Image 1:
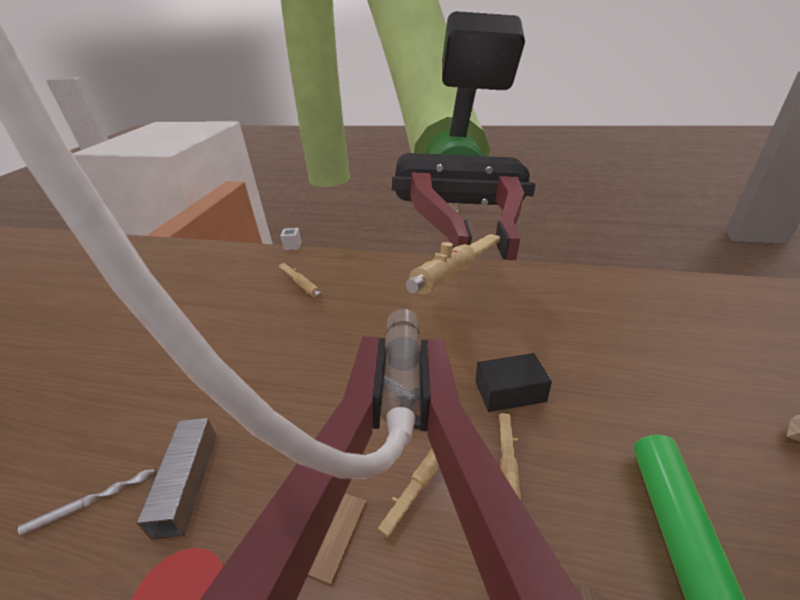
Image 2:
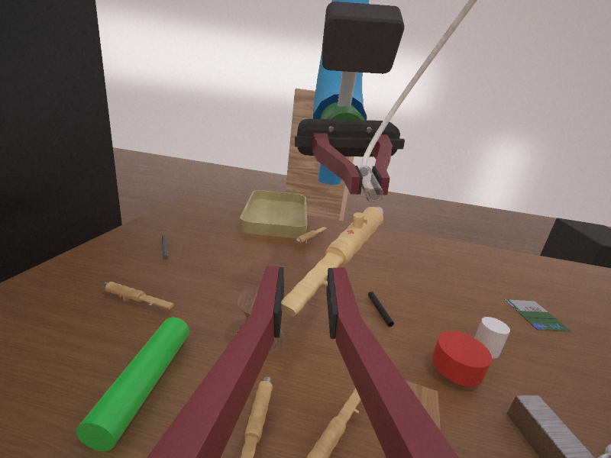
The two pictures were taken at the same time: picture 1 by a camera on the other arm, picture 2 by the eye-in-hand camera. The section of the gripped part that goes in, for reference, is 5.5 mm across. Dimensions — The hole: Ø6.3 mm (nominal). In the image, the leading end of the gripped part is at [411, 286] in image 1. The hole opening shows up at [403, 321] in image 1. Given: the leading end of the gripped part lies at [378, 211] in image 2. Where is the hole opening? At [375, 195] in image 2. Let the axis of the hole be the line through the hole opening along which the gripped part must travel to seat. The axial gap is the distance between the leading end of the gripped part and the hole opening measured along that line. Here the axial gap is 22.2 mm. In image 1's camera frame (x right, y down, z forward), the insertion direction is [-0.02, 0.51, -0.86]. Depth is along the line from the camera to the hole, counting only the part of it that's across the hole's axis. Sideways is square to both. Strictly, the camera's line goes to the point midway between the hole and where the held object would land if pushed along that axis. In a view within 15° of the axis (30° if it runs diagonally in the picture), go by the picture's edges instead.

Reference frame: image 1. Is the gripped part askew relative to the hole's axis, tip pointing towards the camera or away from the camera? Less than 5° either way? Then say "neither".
Towards

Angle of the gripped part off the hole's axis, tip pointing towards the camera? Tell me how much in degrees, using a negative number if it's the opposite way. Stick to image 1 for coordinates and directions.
+6

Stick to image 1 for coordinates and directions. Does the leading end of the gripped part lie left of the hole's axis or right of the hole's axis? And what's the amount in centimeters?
0.28 cm right

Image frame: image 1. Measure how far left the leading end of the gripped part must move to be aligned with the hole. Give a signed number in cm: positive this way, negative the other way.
+0.28

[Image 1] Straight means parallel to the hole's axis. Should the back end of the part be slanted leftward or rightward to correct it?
It should be slanted leftward.

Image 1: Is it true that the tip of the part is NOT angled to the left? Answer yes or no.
no
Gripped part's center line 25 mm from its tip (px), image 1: [444, 267]
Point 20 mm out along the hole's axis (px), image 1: [404, 290]
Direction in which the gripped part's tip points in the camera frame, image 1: [-0.56, 0.34, -0.76]
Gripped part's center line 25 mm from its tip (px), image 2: [356, 234]
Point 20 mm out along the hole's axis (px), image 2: [382, 210]
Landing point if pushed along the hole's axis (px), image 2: [370, 194]
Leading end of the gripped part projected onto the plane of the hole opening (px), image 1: [412, 320]
